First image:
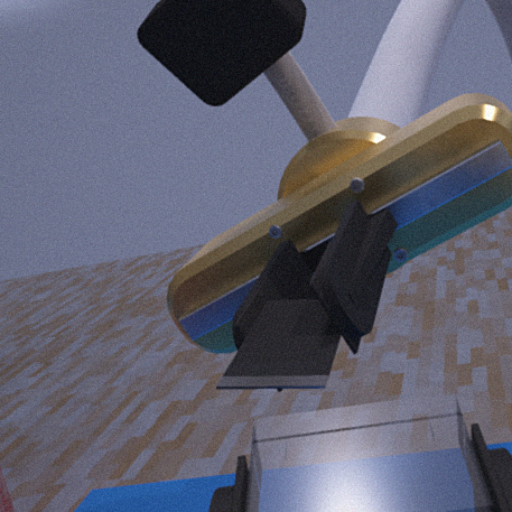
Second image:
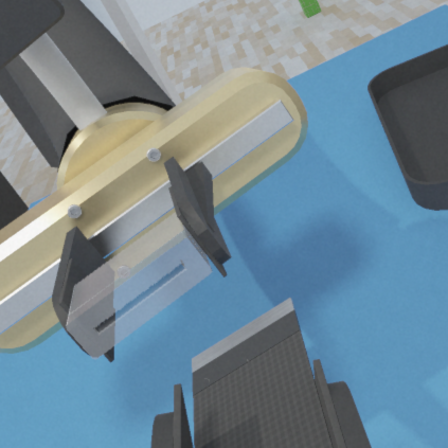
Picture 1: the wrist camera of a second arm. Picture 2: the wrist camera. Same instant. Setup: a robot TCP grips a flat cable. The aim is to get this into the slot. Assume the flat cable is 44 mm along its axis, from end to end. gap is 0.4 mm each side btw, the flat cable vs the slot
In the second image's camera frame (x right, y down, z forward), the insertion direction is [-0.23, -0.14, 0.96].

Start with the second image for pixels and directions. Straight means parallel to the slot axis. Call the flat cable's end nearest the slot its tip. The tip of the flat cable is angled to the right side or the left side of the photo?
It is angled to the right side.
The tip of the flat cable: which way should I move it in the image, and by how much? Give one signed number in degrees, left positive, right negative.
8°
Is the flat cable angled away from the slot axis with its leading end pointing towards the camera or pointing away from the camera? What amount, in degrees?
11° towards
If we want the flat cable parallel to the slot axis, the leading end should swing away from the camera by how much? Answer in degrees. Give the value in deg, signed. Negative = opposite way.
+11
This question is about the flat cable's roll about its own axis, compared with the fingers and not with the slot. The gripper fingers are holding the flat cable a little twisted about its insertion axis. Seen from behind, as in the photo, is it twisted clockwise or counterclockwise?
Counterclockwise
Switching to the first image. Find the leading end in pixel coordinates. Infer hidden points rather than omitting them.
(270, 387)
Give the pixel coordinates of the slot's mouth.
(358, 431)
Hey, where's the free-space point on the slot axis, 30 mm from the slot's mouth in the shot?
(346, 332)
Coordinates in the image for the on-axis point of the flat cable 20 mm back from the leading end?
(290, 341)
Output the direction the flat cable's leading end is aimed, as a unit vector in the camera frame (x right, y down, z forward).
[-0.12, 0.24, -0.96]
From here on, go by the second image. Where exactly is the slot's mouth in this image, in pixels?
(140, 298)
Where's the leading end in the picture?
(241, 329)
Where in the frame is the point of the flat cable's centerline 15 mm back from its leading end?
(249, 383)
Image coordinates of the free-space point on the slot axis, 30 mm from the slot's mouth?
(145, 363)
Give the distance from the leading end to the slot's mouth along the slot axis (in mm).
26.2
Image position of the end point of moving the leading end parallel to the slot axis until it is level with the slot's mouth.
(221, 279)
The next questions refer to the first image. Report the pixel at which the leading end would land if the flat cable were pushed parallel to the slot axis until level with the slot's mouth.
(263, 484)
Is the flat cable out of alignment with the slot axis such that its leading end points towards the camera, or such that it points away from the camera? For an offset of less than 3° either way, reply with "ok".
towards
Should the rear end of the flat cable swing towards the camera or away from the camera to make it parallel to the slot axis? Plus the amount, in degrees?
6° towards
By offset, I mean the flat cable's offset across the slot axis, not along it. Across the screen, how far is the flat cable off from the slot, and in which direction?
16.5 mm to the left
